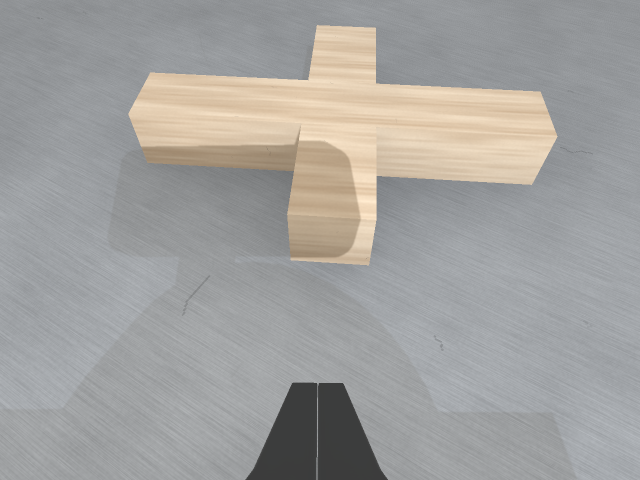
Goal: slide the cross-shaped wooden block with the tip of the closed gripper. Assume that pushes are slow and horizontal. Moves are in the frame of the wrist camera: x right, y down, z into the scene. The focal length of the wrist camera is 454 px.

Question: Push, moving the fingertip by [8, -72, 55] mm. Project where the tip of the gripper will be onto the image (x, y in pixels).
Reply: [342, 134]

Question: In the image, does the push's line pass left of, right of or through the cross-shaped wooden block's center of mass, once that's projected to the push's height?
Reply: Through it

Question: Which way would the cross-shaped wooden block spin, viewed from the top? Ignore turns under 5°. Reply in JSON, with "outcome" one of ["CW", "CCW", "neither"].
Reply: {"outcome": "neither"}
